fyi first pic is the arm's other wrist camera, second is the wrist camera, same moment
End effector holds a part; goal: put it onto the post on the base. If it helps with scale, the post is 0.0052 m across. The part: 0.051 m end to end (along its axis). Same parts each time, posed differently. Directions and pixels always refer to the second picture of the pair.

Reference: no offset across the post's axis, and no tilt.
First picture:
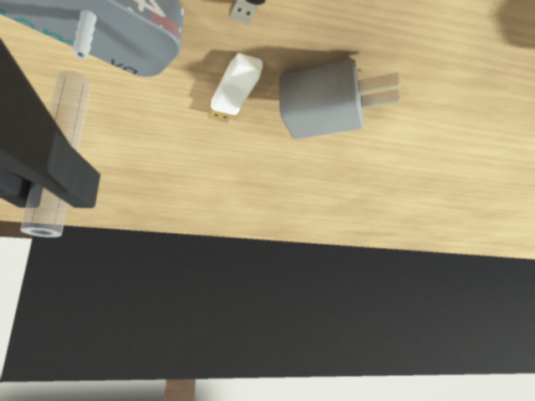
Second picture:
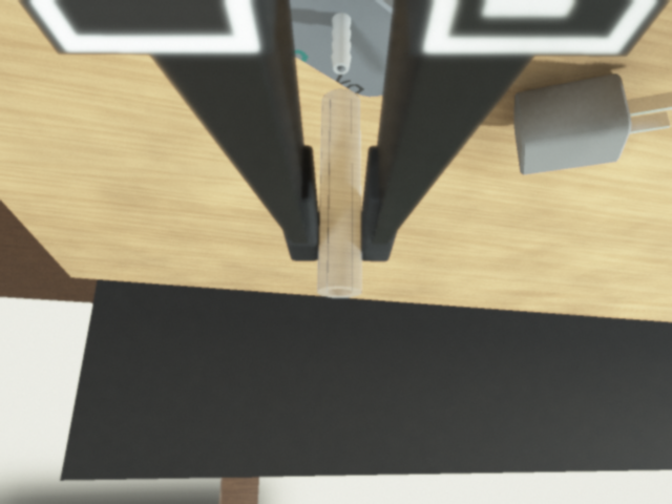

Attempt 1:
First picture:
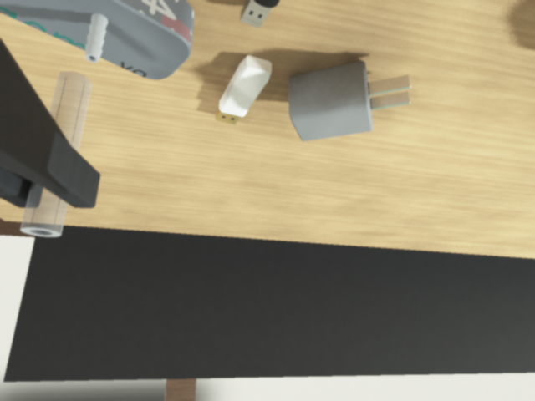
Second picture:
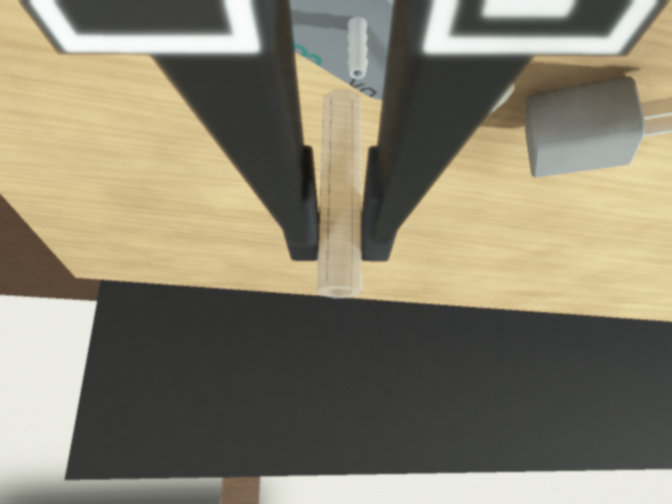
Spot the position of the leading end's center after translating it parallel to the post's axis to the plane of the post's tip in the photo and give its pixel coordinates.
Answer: [342, 74]

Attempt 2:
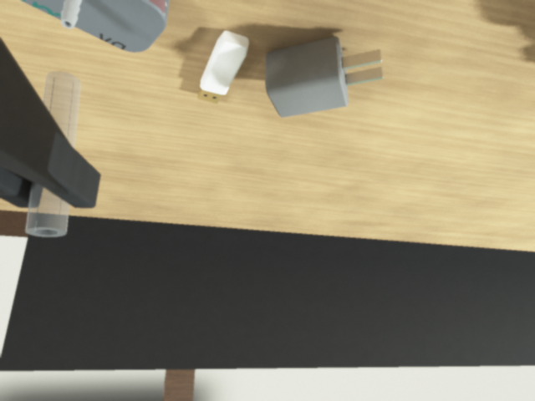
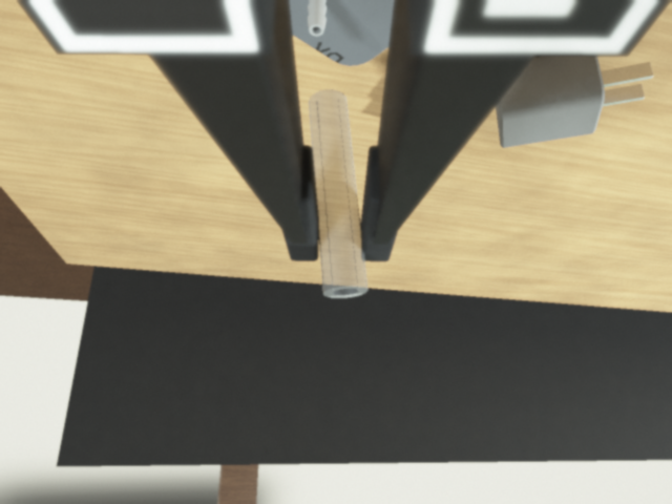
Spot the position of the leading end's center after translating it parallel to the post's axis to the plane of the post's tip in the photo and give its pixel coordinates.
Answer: [328, 29]

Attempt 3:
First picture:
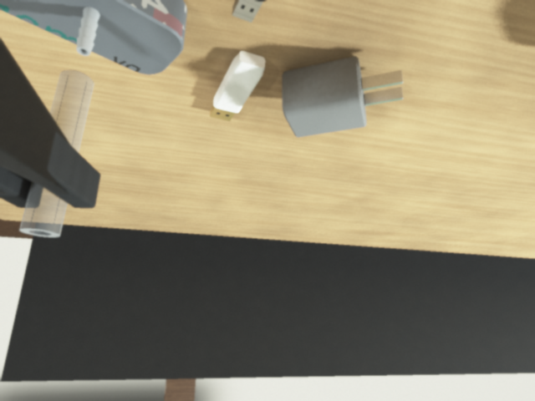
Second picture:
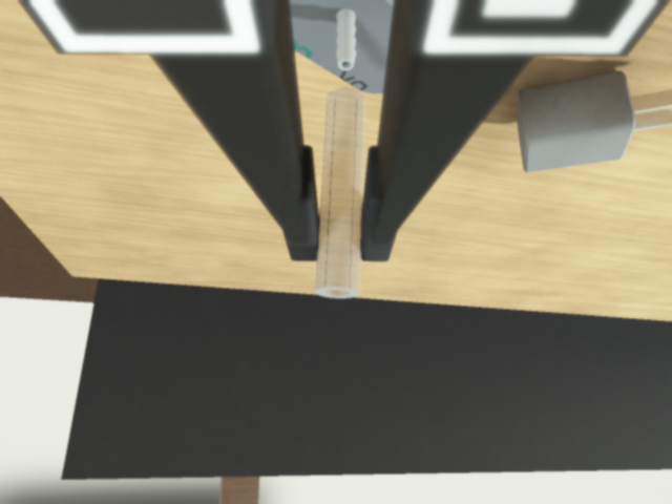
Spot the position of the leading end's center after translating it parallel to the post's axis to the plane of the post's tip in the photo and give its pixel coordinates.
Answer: [345, 64]
